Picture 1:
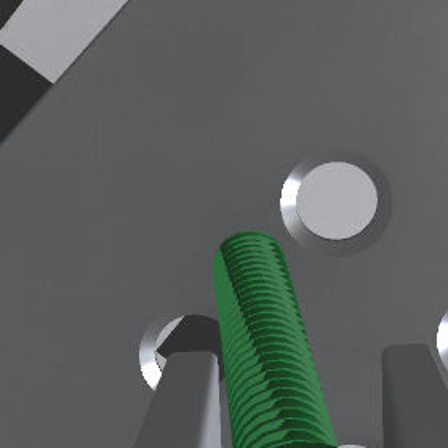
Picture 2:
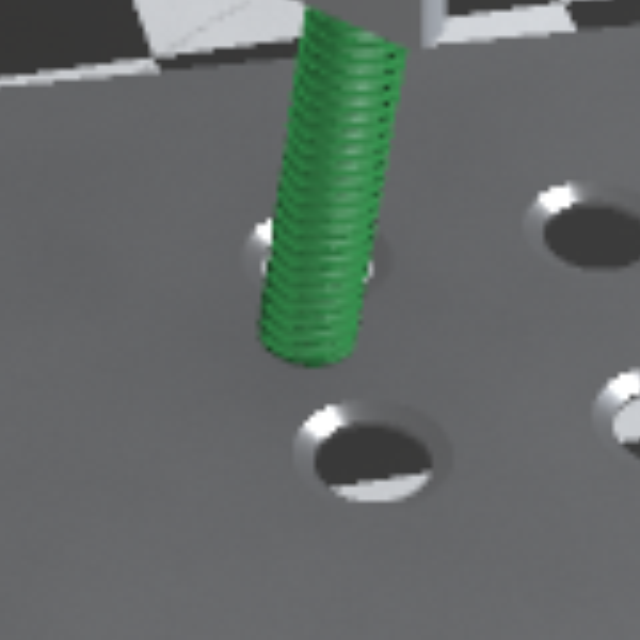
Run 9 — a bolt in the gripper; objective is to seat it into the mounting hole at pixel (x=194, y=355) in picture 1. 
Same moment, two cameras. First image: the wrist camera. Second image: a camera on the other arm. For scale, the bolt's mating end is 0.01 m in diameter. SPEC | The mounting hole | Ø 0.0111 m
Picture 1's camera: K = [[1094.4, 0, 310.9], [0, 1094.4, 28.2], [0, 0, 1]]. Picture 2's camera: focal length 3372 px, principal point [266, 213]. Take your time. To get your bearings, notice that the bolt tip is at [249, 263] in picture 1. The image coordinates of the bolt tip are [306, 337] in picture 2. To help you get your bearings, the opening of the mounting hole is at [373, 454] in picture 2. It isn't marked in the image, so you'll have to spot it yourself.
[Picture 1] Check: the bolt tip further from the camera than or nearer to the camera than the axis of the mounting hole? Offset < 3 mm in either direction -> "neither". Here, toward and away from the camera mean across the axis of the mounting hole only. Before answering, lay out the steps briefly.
Picture 1: tip at [249, 263], mounting hole at [194, 355]
Picture 2: tip at [306, 337], mounting hole at [373, 454]
Let g be the gap along the axis, d the offset away from picture 1's camera, and s the offset to the right in picture 1
s ≈ 5.5 mm
In picture 1 it looks -12.7 mm out along the axis: 0.43 g + 0.9 d - 0.04 s = -12.7
In picture 2 it looks 11.0 mm out along the axis: 0.73 g - 0.47 d + 0.5 s = 11.0
Solving: g = 1.8 mm, d = -14.7 mm
Answer: Nearer
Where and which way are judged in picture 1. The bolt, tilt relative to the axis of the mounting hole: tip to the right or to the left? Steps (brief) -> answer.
Tip at [249, 263]
30 mm back along its center line: [271, 379]
If it were straight, that would be at [239, 366]
The difference has a component of 33.3 px to the right
At about 9.37 px/mm, that's 33.3 / 9.37 = 3.6 mm
Its rear end leans asin(3.6 / 30) = 7° that way, so its tip points to the left
Answer: Left
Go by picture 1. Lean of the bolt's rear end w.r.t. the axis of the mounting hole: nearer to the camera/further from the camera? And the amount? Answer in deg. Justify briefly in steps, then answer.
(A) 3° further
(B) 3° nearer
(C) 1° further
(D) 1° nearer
If it were straight, the bolt would be seen about 21° from end-on
It's seen about 24° from end-on
Its rear end leans 24 - 21 = 3° further from the camera, so its tip points nearer to the camera
Answer: A
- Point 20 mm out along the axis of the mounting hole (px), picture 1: [180, 430]
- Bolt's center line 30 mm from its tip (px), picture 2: [347, 81]
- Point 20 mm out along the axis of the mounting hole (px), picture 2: [378, 292]
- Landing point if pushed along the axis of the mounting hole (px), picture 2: [305, 351]
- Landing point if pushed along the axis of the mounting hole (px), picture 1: [249, 258]
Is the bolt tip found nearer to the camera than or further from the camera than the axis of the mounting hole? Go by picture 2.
Further
